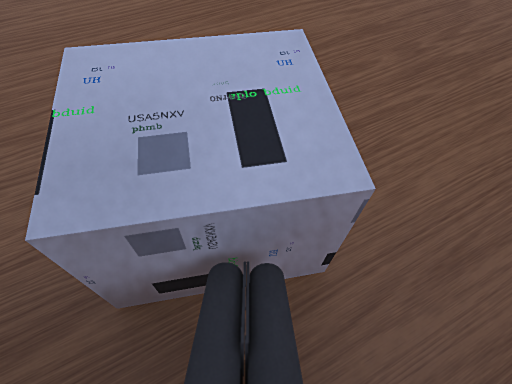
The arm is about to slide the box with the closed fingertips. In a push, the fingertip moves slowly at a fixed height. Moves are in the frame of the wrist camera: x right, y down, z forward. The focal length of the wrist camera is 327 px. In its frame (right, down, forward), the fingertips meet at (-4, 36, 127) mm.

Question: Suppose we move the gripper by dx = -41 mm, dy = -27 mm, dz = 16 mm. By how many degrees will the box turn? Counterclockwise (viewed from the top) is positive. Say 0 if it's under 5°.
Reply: -22

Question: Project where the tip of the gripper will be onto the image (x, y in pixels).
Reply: (154, 213)

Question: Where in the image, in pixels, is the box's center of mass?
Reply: (208, 171)

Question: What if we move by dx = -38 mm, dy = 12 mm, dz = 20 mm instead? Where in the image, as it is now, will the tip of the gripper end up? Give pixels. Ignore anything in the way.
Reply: (162, 299)

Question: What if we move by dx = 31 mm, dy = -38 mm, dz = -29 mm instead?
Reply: (345, 184)

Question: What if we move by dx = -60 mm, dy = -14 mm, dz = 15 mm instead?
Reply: (108, 243)

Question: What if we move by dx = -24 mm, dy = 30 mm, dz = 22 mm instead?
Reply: (195, 336)

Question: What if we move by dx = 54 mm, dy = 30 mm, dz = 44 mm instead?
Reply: (351, 318)

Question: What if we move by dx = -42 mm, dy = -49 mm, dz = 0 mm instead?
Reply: (139, 160)

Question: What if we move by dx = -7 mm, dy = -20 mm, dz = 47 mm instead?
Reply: (236, 222)

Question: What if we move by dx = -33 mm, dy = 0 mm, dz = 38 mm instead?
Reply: (182, 263)
